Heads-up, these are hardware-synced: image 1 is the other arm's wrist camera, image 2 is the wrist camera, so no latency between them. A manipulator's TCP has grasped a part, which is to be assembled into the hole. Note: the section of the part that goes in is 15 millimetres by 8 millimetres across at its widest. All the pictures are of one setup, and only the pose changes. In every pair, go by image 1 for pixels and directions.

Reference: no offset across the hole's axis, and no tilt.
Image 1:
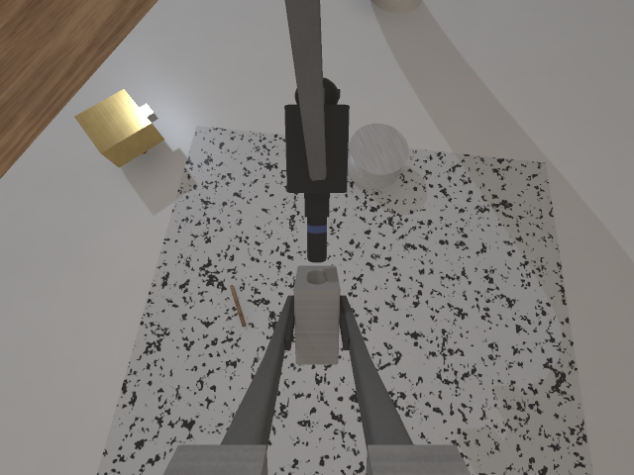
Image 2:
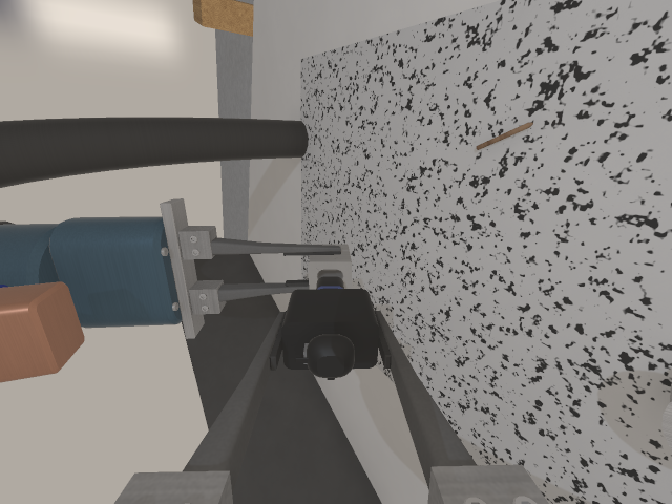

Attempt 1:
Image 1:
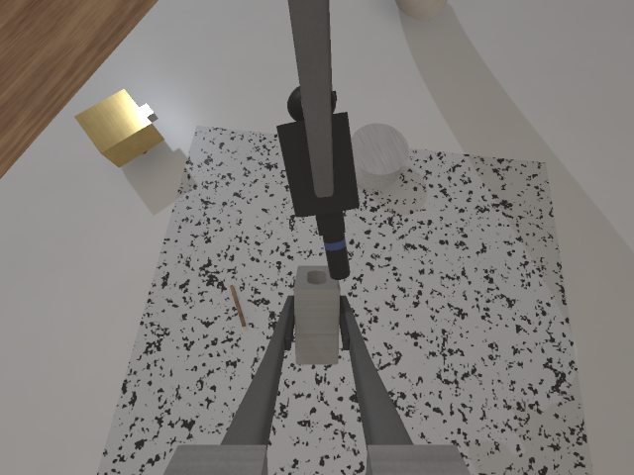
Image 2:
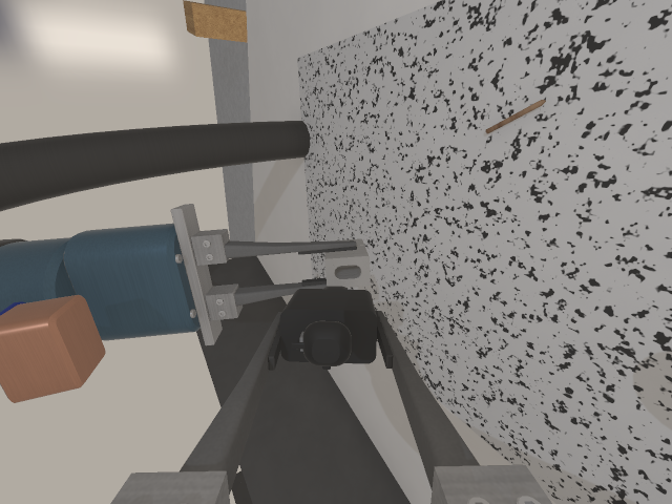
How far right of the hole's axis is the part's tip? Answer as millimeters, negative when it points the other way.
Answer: 10

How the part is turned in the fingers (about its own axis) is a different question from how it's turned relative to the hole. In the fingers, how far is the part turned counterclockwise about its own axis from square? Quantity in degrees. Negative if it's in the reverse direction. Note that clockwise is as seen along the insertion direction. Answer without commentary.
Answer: 0

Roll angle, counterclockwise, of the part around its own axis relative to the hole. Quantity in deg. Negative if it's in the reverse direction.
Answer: -4

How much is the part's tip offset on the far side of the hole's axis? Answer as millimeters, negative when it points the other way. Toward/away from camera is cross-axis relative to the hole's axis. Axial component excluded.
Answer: -7
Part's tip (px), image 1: (340, 271)
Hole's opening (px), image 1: (316, 276)
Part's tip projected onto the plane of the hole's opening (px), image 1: (339, 284)
